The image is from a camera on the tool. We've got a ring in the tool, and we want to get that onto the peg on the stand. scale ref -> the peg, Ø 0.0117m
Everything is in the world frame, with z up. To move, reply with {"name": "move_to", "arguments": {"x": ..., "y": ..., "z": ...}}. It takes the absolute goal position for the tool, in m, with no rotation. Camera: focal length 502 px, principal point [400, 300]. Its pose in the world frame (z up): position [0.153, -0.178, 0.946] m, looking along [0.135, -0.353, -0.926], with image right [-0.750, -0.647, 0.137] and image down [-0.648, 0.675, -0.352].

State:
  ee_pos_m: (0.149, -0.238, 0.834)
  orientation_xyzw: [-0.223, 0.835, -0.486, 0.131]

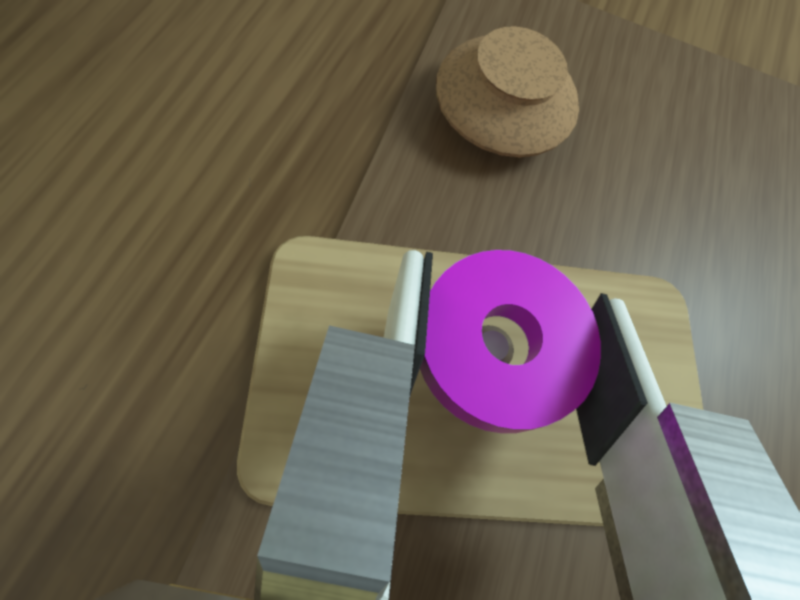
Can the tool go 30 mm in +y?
{"name": "move_to", "arguments": {"x": 0.149, "y": -0.208, "z": 0.834}}
